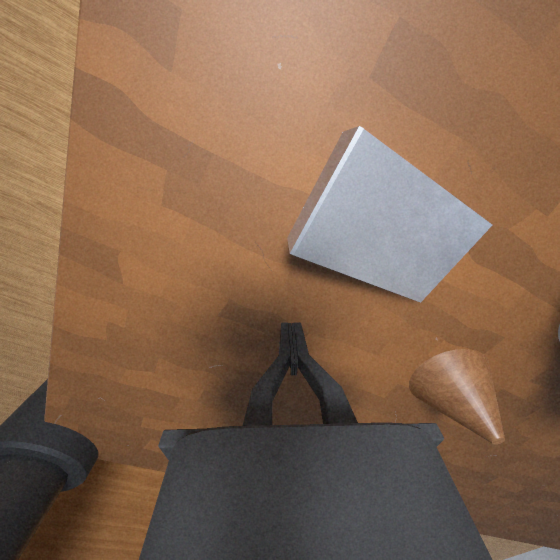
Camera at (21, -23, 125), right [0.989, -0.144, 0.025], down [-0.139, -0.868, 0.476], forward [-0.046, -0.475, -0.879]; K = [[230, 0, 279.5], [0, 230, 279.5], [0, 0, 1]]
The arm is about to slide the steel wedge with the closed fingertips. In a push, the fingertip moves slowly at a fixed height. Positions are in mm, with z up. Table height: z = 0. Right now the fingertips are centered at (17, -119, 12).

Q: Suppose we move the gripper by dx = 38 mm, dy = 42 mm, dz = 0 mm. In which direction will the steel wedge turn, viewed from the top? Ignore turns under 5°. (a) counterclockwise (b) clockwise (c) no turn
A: c

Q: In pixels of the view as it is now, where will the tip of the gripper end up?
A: (352, 258)

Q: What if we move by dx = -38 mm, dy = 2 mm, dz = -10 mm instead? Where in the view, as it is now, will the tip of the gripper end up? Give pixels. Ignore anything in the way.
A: (232, 323)

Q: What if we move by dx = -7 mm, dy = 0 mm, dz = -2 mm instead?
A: (279, 327)

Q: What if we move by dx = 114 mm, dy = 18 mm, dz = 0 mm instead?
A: (484, 279)
